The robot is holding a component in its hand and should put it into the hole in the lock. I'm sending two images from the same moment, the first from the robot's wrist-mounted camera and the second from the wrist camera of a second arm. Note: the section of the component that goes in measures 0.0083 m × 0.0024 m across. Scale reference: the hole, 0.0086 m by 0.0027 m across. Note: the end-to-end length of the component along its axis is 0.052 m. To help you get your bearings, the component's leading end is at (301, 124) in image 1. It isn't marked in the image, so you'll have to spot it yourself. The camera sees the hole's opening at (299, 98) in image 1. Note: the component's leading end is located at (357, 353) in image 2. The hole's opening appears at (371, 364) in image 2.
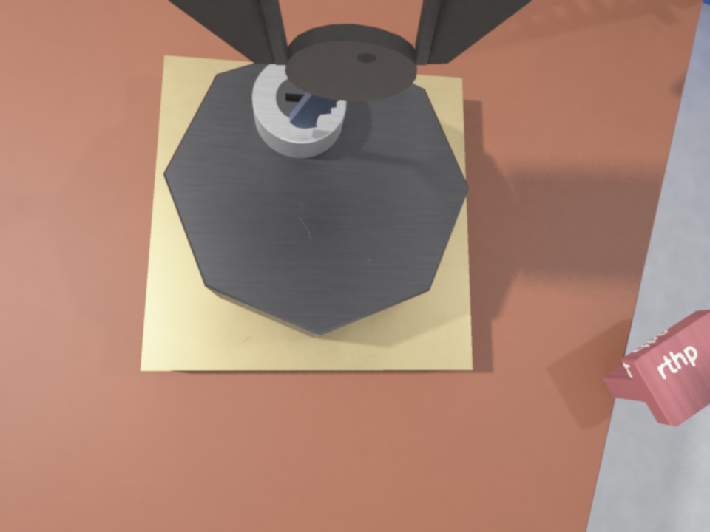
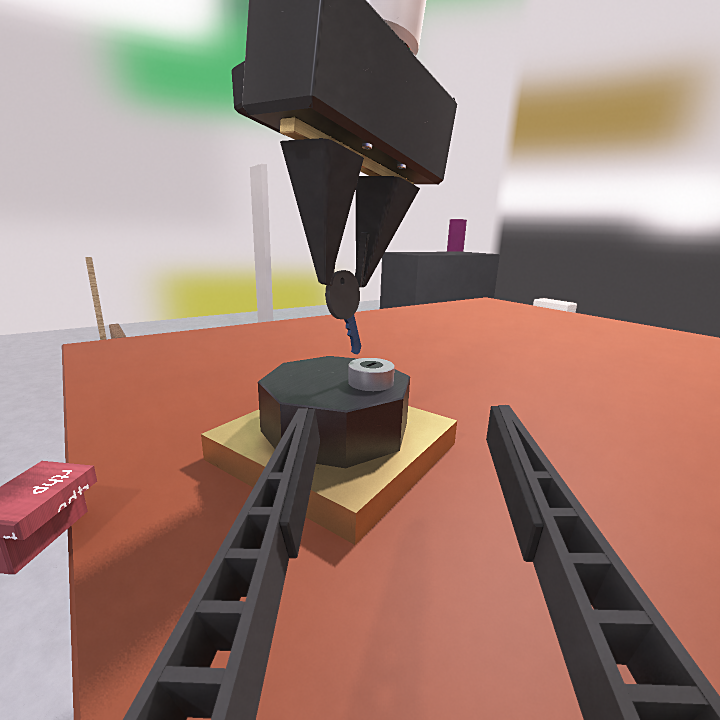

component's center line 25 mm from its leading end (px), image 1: (330, 91)
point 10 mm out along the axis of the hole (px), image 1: (300, 80)
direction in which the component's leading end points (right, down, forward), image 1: [-0.38, 0.05, 0.92]
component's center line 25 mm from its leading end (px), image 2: (348, 316)
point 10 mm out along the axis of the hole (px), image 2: (372, 348)
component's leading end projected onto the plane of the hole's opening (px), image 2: (356, 361)
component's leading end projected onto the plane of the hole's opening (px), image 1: (300, 132)

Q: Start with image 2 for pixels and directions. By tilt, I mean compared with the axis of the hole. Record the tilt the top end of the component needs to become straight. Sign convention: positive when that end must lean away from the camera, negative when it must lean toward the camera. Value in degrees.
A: 9°

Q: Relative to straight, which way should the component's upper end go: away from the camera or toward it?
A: Its upper end should go away from the camera.

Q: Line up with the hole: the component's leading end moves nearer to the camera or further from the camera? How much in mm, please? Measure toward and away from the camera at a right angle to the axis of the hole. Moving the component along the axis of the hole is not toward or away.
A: 5.6 mm nearer

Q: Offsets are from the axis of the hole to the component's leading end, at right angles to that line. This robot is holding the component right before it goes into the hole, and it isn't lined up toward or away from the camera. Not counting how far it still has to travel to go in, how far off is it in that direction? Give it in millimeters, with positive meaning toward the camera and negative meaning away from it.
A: -5.6 mm

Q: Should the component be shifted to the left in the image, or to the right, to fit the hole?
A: It should be shifted to the right.

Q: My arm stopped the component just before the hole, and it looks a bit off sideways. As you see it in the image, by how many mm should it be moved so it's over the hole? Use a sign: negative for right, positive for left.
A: -9.1 mm

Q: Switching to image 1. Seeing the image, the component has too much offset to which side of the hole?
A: The right

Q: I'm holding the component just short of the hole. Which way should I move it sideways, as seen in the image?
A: Left.
